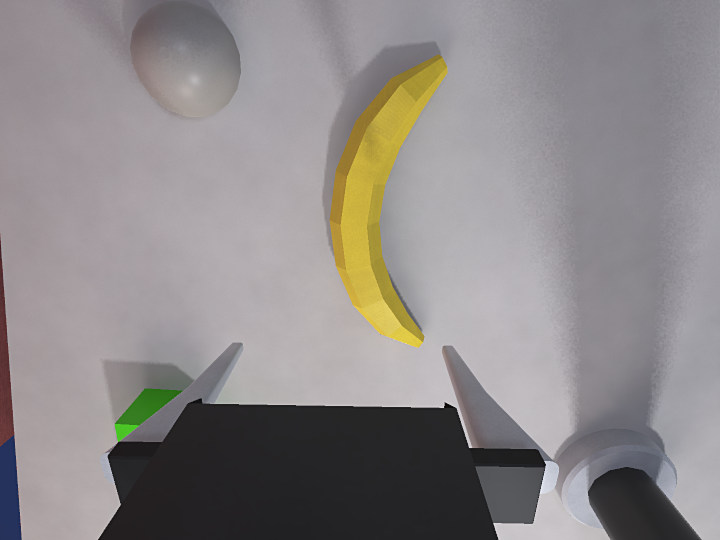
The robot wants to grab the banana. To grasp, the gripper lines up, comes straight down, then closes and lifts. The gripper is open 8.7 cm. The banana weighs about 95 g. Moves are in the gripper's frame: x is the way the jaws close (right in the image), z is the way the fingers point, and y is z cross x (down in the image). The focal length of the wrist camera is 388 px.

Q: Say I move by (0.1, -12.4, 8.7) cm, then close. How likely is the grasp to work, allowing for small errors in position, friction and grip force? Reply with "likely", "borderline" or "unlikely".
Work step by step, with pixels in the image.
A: Open fingertips: (270, 61) and (432, 61)
Their height above the table: 2.1 cm
Way in: clear.
Between the pads: nothing. They close 0.7 cm short of it.
Answer: unlikely
